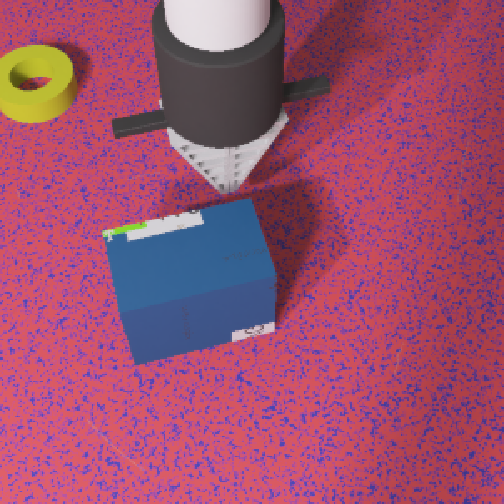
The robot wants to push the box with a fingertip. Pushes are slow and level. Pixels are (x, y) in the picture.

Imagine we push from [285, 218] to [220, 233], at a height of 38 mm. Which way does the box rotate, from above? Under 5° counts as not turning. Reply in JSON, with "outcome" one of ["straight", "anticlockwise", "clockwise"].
{"outcome": "anticlockwise"}

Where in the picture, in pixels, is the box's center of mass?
[191, 283]

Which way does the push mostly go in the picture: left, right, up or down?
left
